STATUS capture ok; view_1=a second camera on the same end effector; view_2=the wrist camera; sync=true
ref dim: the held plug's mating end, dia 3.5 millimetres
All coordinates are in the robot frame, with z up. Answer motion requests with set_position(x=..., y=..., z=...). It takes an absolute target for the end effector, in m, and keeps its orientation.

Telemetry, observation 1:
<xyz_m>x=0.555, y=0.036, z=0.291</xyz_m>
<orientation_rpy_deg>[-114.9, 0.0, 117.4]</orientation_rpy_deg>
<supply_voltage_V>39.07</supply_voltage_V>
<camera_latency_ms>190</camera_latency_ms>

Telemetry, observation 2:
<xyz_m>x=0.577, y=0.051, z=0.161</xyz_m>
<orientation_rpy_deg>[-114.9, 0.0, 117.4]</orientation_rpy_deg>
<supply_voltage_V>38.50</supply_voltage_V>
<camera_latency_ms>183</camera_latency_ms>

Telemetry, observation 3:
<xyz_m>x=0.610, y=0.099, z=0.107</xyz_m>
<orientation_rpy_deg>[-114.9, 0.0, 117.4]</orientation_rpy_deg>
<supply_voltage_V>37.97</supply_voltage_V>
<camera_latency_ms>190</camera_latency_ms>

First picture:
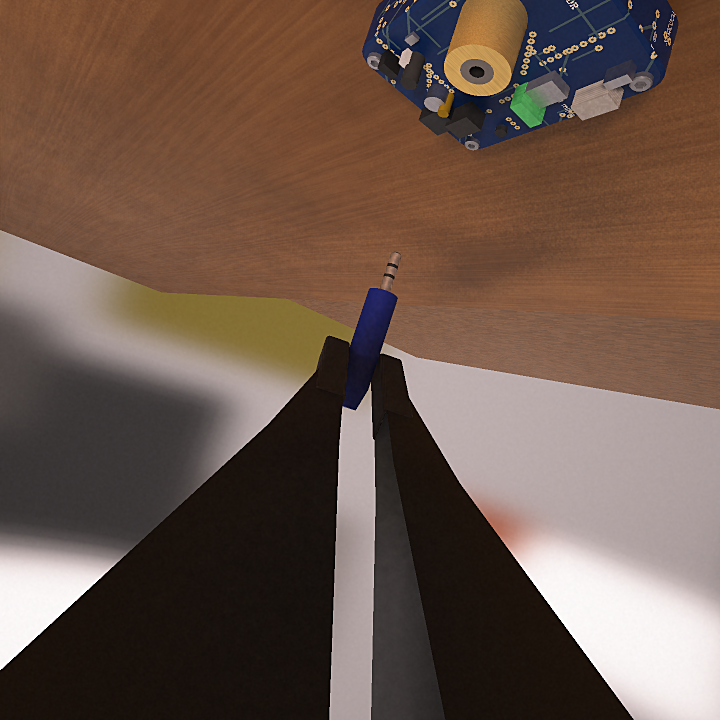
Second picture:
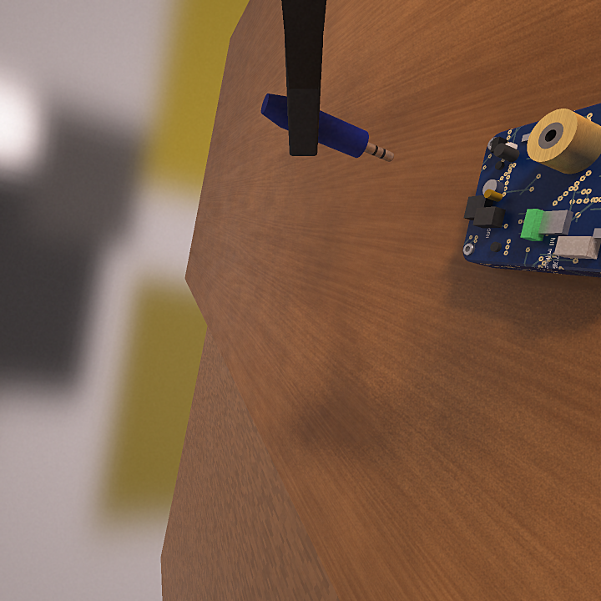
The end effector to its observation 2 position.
set_position(x=0.577, y=0.051, z=0.161)
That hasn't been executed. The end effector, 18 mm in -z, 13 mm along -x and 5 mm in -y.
set_position(x=0.597, y=0.094, z=0.089)
